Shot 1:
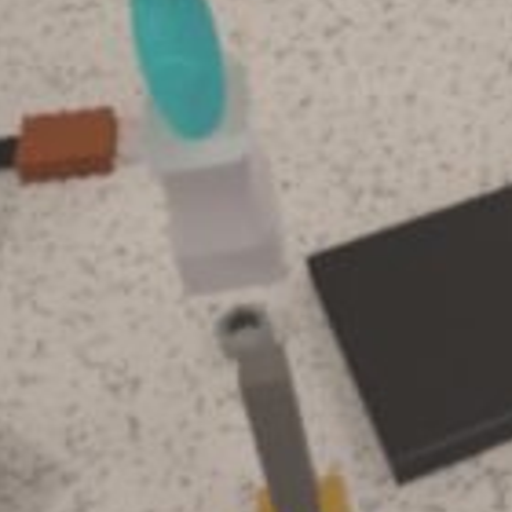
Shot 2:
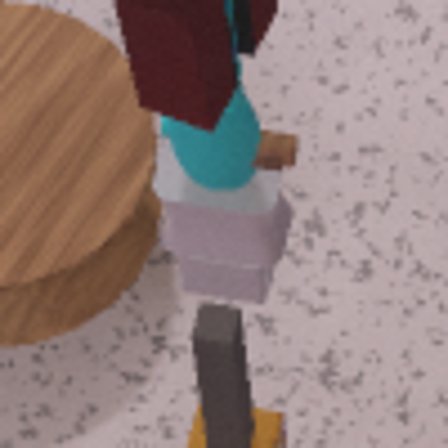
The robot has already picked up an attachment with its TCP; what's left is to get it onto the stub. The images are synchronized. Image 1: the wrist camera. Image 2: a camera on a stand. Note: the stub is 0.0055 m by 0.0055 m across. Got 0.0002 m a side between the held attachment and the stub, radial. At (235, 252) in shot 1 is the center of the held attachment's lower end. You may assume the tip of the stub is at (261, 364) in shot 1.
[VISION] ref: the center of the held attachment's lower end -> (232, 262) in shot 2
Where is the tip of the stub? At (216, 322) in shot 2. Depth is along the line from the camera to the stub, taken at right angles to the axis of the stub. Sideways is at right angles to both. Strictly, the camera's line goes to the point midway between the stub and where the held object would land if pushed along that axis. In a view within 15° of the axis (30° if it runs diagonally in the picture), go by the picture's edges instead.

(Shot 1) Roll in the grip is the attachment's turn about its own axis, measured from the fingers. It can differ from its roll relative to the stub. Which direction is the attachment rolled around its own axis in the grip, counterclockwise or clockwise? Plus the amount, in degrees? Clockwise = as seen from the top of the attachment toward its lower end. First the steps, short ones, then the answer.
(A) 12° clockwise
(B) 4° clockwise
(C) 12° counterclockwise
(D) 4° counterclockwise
Across its lower end, its midline runs from (185, 261) to (285, 244)
Square in the fingers, that would run from (186, 252) to (284, 252)
So it's rolled about 12° counterclockwise
Final answer: C
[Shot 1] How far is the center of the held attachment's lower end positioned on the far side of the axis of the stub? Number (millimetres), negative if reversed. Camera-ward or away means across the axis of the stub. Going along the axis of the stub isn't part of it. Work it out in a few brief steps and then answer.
Shot 1: lower end at (235, 252), stub at (261, 364)
Shot 2: lower end at (232, 262), stub at (216, 322)
Let g be the gap along the axis, d the offset away from shot 1's camera, and s the offset to the right in shot 1
s ≈ 0.4 mm
In shot 1 it looks 13.1 mm out along the axis: 0.62 g + 0.79 d = 13.1
In shot 2 it looks 3.2 mm across the axis (right is positive): 0.99 d - 0.17 s = 3.2
Solving: g = 16.9 mm, d = 3.3 mm
Final answer: 3.3
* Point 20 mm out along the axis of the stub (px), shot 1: (233, 257)
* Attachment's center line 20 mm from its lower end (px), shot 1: (202, 132)
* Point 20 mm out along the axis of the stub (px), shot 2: (206, 248)
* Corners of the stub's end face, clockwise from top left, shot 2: (200, 300), (240, 308), (231, 343), (191, 336)
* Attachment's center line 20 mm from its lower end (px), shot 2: (221, 183)
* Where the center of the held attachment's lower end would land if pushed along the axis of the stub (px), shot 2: (240, 324)
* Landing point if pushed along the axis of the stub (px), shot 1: (258, 343)
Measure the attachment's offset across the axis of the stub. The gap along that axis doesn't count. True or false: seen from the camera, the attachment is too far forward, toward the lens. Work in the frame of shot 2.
True
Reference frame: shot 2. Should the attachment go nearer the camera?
No
